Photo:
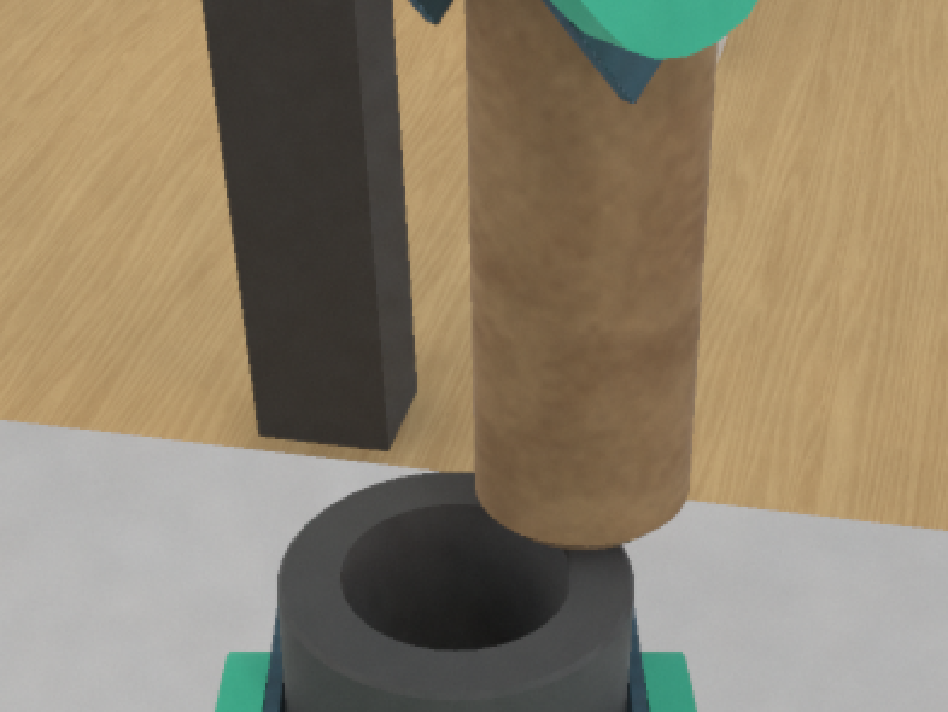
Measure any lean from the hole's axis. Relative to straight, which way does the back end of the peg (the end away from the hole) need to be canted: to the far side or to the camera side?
Camera side
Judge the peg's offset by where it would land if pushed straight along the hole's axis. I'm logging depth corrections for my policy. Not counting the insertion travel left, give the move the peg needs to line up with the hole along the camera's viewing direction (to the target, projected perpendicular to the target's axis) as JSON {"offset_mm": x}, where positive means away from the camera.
{"offset_mm": -8.9}
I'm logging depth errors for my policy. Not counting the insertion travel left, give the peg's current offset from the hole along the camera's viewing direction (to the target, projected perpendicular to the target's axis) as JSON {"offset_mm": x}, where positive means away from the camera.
{"offset_mm": 8.9}
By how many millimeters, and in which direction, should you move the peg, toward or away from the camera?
8.9 mm toward the camera
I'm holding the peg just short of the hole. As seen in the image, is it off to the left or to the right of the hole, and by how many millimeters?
To the right, 9.1 mm
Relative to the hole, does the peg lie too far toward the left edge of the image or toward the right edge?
It lies too far toward the right edge.
